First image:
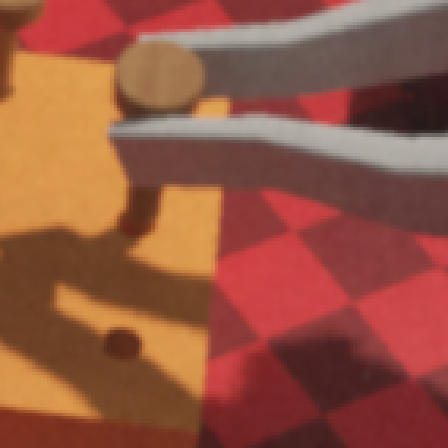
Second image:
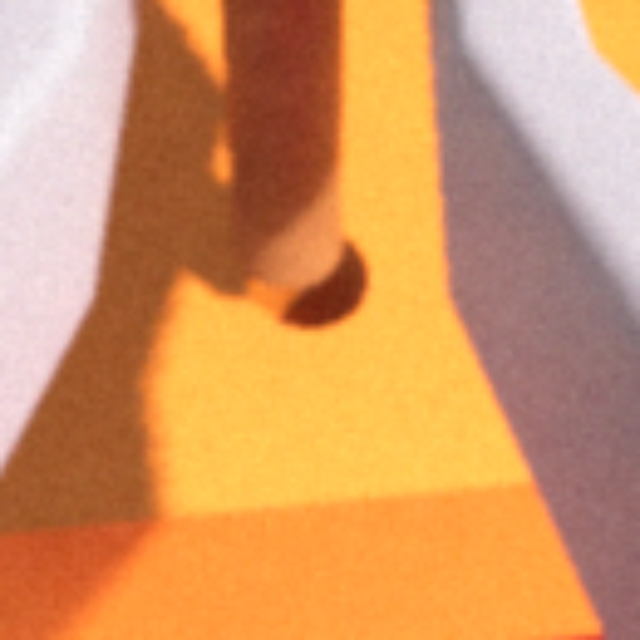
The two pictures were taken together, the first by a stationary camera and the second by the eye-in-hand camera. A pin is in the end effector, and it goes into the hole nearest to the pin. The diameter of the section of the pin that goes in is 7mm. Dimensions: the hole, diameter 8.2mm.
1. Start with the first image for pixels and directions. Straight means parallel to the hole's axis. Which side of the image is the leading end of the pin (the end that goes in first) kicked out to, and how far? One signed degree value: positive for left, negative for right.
-1.9°
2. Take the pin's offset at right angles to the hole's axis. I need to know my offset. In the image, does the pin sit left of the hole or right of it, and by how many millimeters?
Right of it, 1.0 mm
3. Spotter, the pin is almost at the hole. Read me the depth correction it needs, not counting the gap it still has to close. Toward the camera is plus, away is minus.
-2.0 mm
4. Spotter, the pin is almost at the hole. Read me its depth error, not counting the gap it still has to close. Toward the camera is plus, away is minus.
+2.0 mm
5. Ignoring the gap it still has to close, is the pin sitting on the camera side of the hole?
Yes
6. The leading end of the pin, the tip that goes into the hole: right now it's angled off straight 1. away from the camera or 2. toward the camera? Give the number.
1
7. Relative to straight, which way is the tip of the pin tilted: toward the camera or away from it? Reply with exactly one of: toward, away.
away
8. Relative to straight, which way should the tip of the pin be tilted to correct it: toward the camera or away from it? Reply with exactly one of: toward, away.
toward
